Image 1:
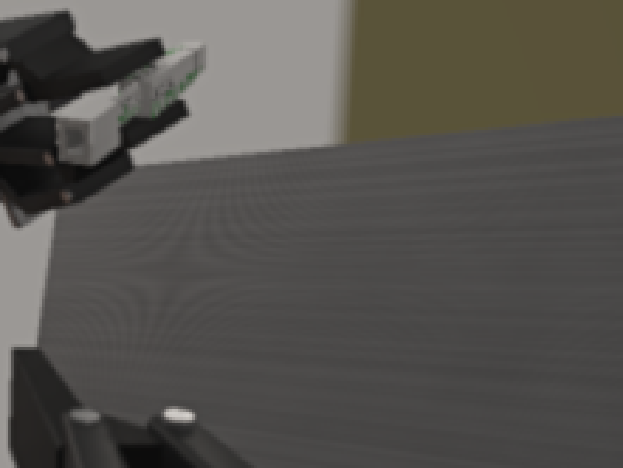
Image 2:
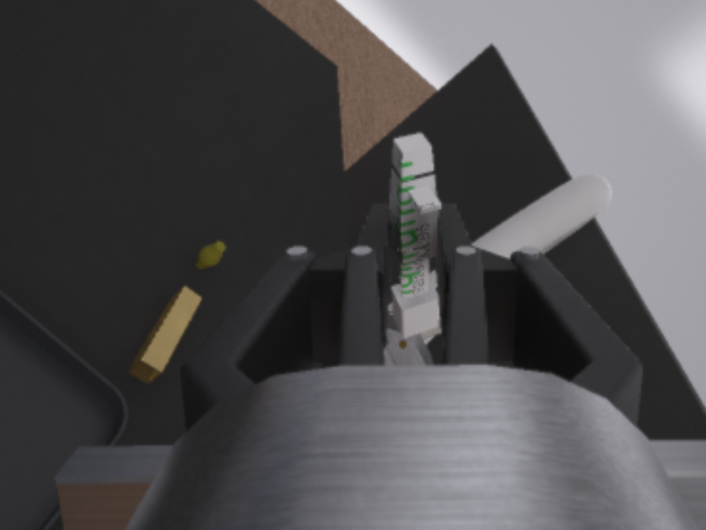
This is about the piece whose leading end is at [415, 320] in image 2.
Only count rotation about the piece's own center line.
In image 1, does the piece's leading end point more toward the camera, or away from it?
Toward
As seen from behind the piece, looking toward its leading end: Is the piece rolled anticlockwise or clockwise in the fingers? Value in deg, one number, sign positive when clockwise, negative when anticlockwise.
-21.6
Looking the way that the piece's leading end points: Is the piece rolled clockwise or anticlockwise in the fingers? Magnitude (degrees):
Anticlockwise, 21.6°
